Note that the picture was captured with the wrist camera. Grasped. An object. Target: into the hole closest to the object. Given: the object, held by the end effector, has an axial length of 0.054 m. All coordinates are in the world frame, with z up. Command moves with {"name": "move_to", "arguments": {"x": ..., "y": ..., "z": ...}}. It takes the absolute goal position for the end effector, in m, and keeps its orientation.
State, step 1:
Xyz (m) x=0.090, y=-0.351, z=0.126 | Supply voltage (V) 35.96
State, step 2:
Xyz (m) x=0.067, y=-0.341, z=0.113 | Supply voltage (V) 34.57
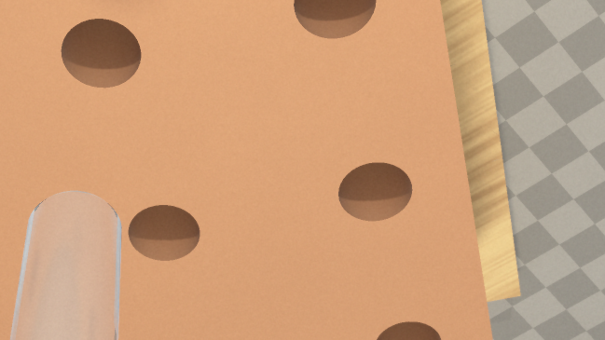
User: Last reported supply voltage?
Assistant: 34.57 V
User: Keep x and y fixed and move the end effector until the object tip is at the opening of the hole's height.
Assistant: {"name": "move_to", "arguments": {"x": 0.067, "y": -0.341, "z": 0.077}}
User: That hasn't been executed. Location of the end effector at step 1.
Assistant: x=0.090, y=-0.351, z=0.126
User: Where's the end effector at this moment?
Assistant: x=0.067, y=-0.341, z=0.113
